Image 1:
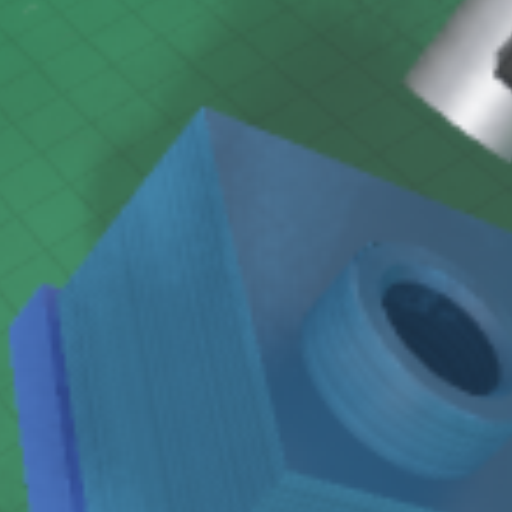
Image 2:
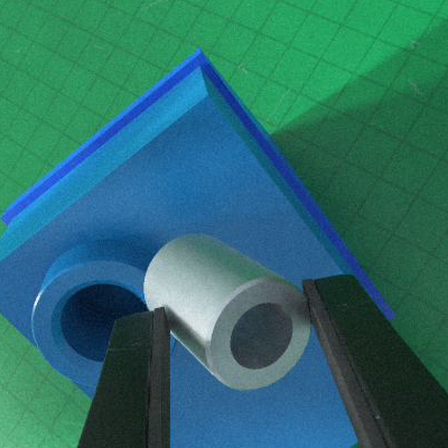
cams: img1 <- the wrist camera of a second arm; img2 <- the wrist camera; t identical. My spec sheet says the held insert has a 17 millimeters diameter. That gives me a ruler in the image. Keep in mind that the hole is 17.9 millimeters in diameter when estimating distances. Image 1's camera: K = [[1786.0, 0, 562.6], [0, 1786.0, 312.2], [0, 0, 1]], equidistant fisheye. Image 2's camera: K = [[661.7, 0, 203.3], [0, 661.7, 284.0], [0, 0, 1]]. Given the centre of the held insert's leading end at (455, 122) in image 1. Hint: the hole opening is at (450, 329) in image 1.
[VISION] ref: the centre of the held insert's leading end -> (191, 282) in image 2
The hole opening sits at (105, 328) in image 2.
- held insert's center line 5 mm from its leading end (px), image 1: (480, 90)
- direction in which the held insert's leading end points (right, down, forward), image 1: [-0.61, 0.79, 0.07]
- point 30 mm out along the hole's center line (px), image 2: (87, 423)
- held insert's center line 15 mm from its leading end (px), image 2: (232, 313)
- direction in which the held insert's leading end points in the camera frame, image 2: [-0.43, -0.32, 0.85]
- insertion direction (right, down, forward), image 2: [-0.04, -0.43, 0.90]
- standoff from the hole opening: 13 mm
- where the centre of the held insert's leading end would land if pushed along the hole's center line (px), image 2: (189, 251)
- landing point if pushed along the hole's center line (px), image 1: (392, 193)

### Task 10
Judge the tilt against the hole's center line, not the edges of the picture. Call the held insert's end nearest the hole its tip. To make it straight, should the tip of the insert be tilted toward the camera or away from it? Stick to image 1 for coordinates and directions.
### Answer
The tip should be tilted 22.8° away from the camera.

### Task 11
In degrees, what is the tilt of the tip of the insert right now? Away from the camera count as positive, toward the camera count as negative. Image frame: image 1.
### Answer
-22.8°

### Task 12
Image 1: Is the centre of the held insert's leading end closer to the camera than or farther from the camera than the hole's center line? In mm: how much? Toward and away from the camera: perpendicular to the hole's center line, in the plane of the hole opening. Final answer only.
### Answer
16 mm farther

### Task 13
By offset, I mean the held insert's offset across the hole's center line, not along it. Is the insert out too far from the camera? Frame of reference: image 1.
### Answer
Yes

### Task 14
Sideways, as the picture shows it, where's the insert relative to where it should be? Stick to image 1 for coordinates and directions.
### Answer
Too far left
